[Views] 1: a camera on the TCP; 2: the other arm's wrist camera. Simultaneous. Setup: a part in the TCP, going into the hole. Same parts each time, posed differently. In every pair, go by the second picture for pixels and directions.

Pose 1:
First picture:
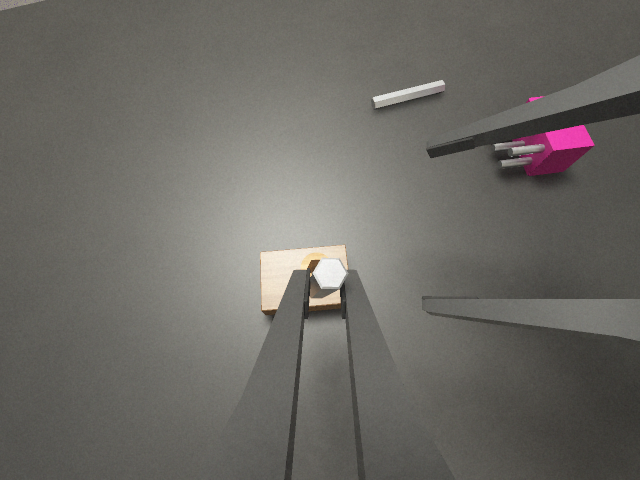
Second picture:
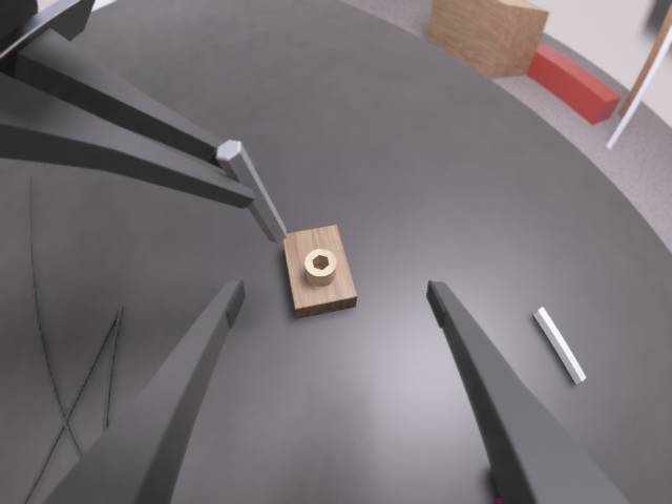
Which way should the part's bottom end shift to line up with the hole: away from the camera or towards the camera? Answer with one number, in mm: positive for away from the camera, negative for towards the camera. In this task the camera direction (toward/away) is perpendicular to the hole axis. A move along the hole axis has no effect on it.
0.0
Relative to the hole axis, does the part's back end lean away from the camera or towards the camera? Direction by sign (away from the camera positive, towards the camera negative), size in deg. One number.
-5
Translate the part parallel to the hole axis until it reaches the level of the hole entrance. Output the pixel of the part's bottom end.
[285, 267]
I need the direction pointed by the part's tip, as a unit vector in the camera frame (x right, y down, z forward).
[0.13, 0.42, 0.90]

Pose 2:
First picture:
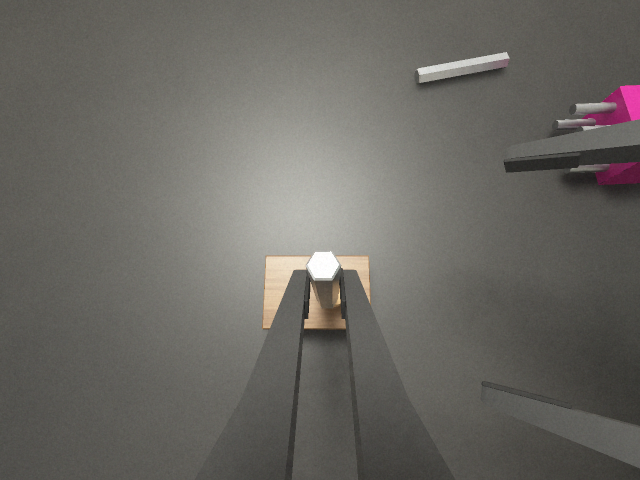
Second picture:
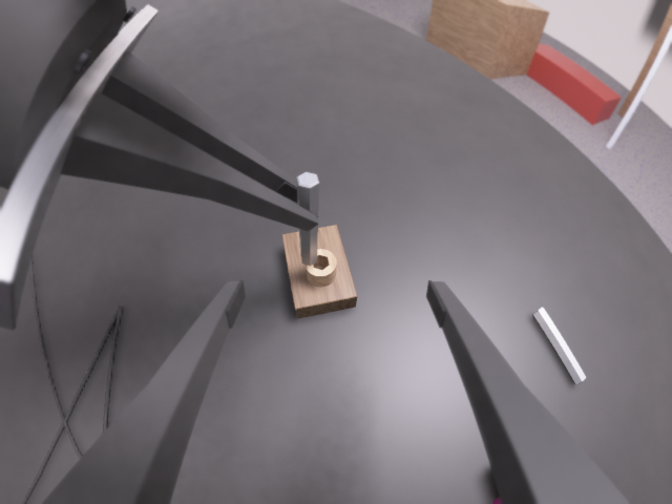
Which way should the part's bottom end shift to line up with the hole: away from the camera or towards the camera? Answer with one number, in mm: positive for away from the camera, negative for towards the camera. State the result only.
-1.4
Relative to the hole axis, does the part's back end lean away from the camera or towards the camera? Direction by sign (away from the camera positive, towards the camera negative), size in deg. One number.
2
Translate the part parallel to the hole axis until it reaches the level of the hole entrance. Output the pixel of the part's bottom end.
[309, 260]
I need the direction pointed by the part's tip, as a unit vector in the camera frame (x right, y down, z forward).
[-0.06, 0.56, 0.83]

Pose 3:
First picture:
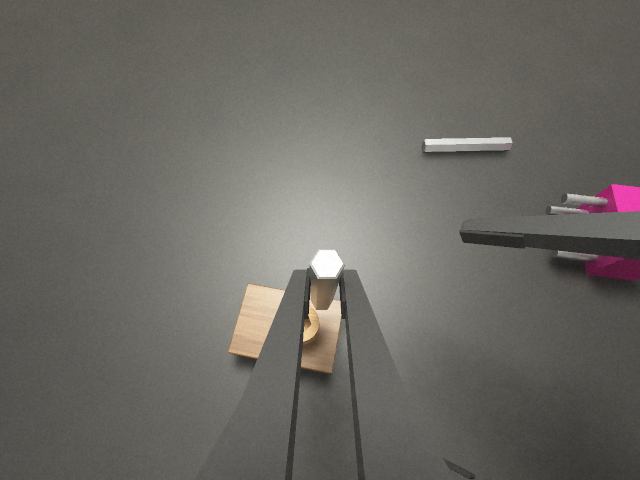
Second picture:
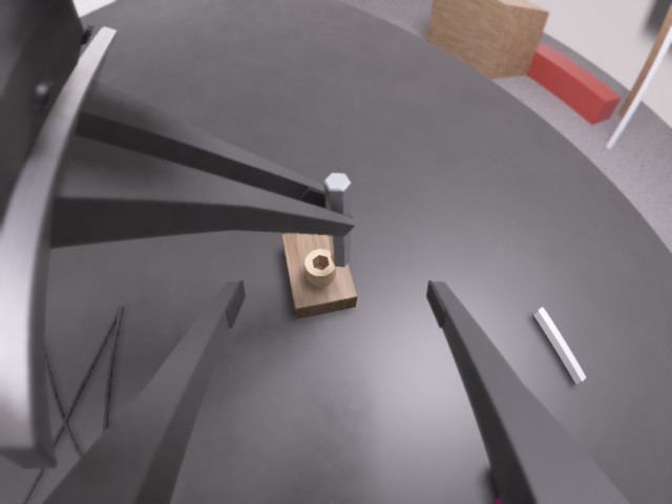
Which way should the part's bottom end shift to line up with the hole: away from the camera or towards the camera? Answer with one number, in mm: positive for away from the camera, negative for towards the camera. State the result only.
5.3
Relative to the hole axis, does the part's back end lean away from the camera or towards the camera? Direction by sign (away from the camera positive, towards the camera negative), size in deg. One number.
-3
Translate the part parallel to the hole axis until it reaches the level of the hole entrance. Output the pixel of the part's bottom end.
[340, 272]
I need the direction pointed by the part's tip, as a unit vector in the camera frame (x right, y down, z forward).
[0.03, 0.48, 0.88]

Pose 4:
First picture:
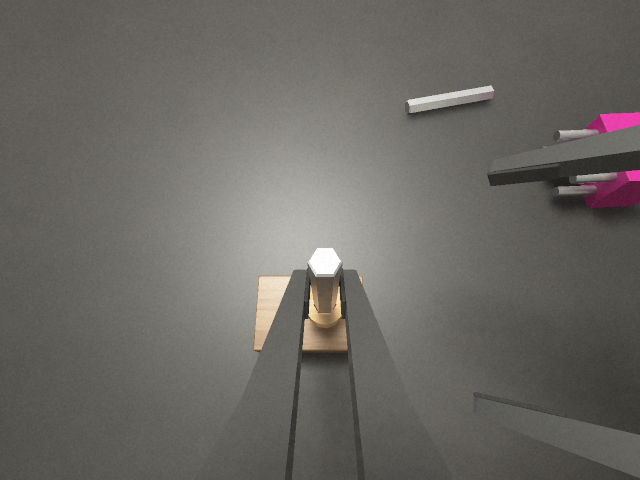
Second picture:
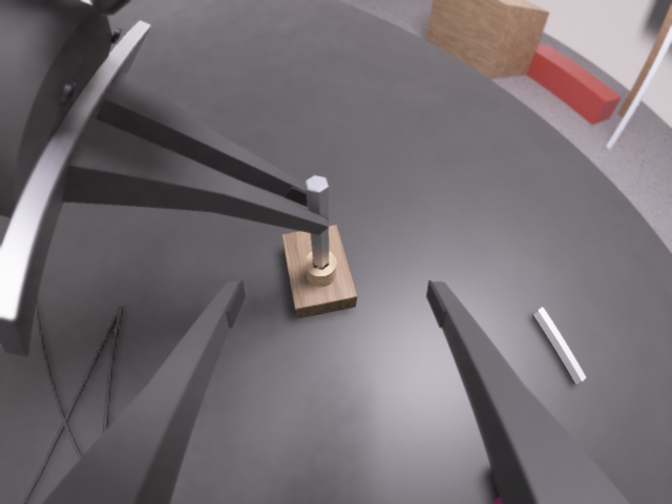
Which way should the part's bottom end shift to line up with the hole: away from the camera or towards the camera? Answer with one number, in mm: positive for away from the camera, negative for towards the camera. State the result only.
0.0
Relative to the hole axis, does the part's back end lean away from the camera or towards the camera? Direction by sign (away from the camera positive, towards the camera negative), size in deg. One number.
0
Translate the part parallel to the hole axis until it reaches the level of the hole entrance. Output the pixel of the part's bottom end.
[320, 262]
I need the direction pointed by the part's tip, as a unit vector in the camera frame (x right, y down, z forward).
[-0.01, 0.53, 0.85]

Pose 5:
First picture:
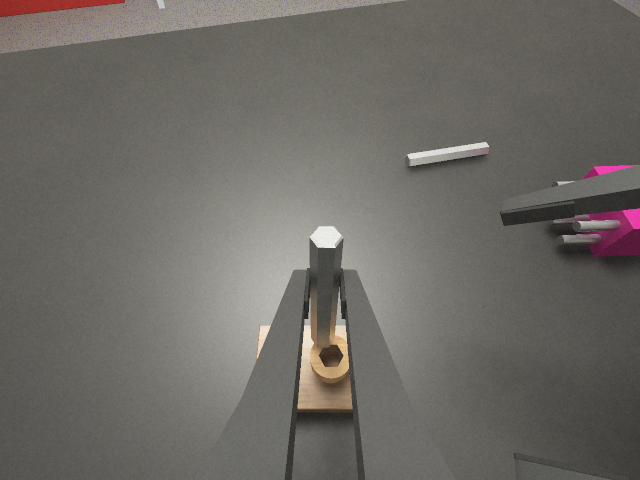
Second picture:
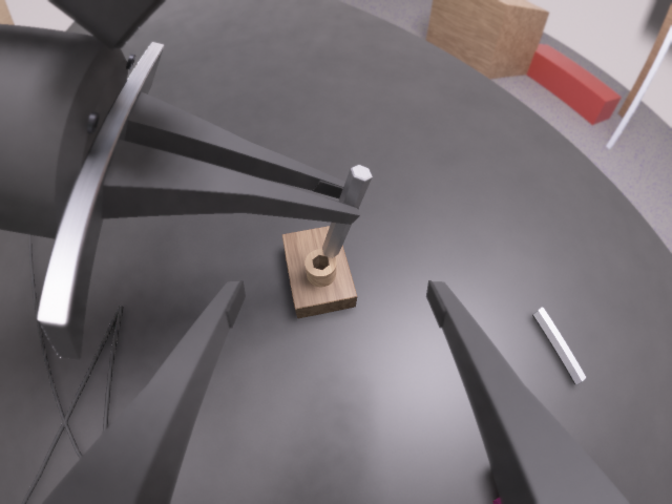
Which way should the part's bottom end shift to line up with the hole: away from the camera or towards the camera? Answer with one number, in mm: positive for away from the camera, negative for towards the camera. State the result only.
-3.8
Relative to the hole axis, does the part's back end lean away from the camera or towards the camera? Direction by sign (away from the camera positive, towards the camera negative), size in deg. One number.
2
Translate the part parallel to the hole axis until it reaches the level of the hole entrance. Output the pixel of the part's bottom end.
[330, 255]
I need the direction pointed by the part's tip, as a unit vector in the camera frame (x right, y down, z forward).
[-0.23, 0.54, 0.81]

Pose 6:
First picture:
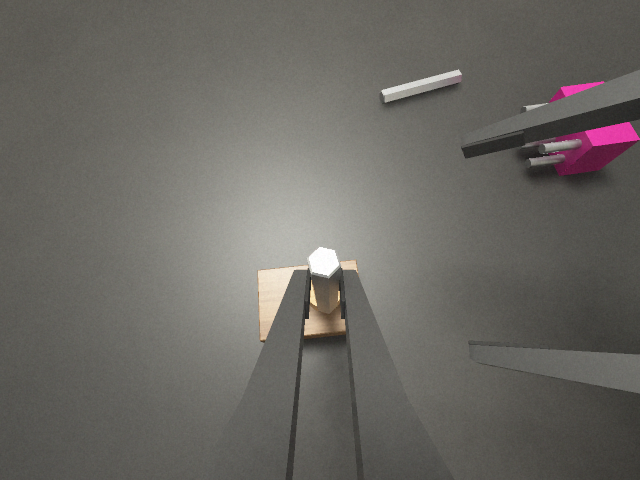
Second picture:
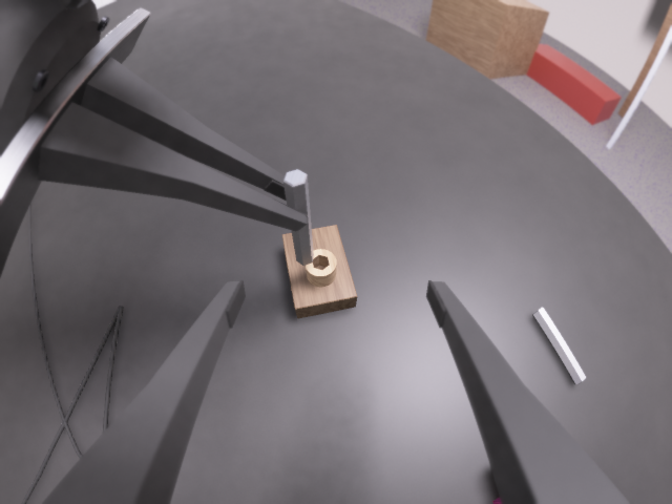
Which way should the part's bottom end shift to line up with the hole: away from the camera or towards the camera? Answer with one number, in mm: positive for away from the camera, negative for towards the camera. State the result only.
1.0
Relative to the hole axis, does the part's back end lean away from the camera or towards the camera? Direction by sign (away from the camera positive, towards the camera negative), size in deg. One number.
1
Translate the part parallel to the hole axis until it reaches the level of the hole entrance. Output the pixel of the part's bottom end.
[306, 265]
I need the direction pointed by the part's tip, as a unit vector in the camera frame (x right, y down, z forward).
[-0.01, 0.54, 0.84]
